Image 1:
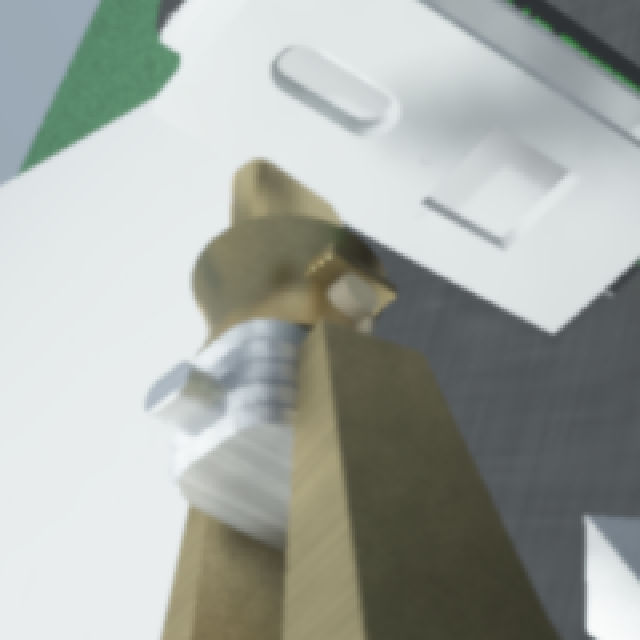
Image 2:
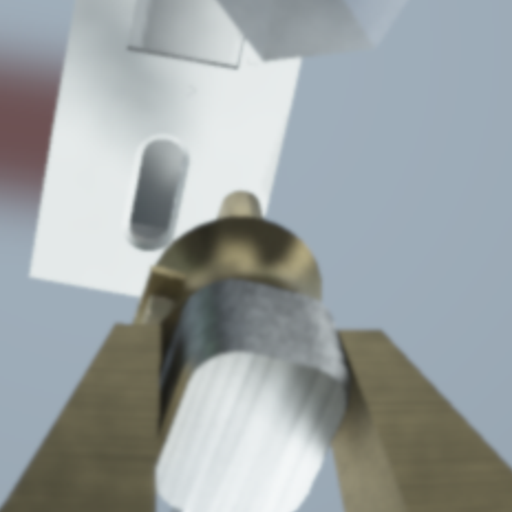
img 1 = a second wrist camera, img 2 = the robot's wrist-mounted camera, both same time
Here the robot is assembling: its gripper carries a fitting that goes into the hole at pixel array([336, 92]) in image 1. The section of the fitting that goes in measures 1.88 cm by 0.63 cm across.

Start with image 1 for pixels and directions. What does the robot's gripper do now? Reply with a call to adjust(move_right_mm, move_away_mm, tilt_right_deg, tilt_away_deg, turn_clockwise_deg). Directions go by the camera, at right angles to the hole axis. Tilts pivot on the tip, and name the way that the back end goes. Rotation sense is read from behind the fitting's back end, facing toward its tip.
adjust(7.9, -8.6, 1, 1, -5)

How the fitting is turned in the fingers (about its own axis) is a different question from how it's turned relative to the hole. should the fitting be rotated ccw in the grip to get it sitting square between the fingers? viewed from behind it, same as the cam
yes

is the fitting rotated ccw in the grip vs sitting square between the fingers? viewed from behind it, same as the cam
no
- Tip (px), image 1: [288, 193]
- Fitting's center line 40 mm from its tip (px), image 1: [291, 404]
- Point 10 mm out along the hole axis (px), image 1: [340, 132]
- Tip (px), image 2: [227, 236]
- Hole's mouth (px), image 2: [155, 194]
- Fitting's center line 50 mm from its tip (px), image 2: [247, 425]
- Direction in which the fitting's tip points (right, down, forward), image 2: [0.04, -0.25, 0.97]
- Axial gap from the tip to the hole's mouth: 11.9 mm
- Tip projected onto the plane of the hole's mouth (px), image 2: [223, 208]
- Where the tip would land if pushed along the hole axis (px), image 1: [286, 143]
